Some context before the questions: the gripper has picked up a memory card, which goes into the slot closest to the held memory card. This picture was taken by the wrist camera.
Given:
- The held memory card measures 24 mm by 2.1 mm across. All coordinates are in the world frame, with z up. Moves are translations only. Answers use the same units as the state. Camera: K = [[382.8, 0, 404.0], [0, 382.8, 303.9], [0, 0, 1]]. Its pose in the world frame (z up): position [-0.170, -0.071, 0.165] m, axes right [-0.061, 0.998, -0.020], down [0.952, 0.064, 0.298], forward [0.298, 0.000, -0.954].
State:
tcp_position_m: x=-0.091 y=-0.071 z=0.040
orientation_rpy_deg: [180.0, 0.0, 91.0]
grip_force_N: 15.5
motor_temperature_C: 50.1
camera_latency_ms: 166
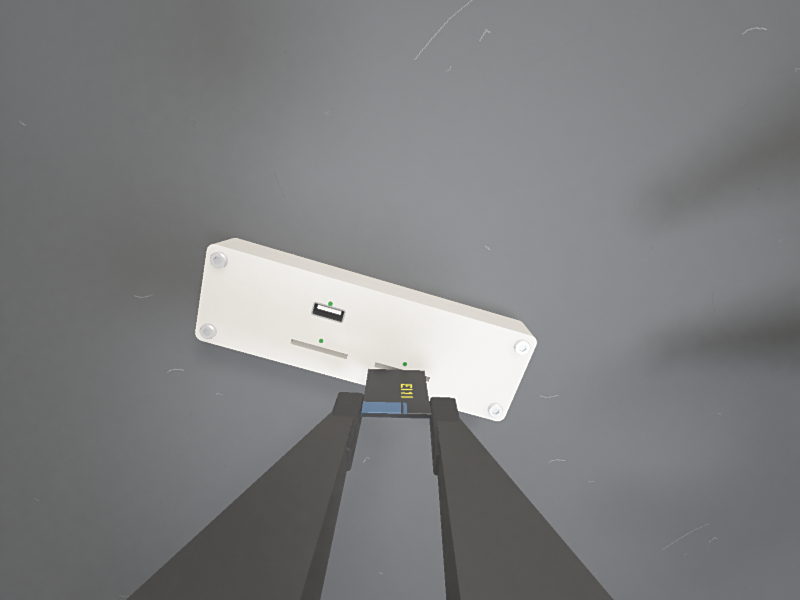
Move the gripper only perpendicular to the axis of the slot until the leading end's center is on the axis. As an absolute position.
x=-0.091 y=-0.068 z=0.040
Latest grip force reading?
15.5 N
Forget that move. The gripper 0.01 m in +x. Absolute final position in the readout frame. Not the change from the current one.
x=-0.081 y=-0.071 z=0.040
